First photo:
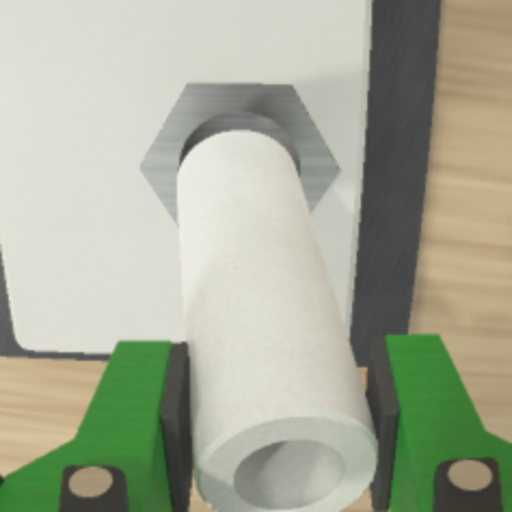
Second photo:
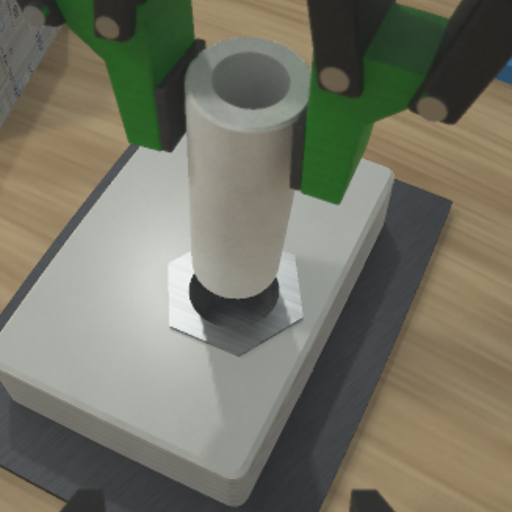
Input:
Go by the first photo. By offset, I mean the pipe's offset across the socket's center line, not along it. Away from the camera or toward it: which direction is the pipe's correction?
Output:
Away from the camera.
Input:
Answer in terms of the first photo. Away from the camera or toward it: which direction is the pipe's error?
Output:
Toward the camera.
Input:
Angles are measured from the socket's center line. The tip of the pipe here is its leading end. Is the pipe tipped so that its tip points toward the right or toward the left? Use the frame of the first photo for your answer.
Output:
Its tip points toward the left.
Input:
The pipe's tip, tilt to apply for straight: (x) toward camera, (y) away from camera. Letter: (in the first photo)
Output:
y
